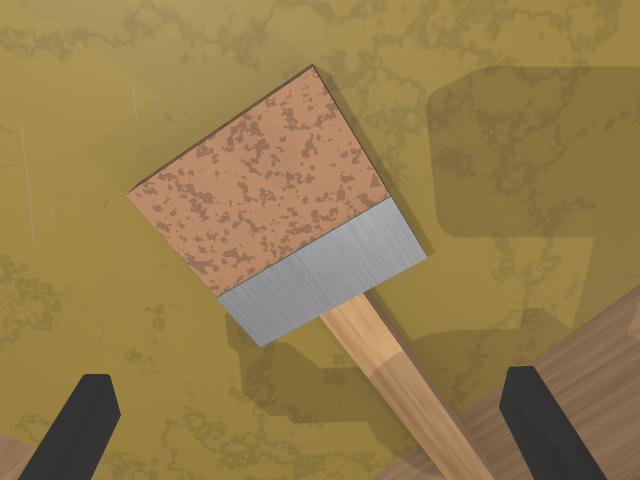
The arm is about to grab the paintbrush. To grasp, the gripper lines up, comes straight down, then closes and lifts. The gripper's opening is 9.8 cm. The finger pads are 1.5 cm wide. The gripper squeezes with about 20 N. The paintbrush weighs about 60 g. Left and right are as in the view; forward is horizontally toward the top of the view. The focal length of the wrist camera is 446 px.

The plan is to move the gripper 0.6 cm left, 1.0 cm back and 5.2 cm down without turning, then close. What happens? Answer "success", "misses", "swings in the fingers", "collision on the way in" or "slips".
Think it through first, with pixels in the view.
Open fingertips: (161, 306) and (427, 303)
Their height above the table: 0.7 cm
Way in: clear.
The fingers overlap it by 0.6 cm from their tips.
Width at the pads: 5.8 cm
Once gripped, the pads press on it about 20° from head-on.
Weight: about 60 g
Center of mass: (337, 292), 1.1 cm horizontally from the middle of where it's gripped
The pads can hold that.
Answer: success
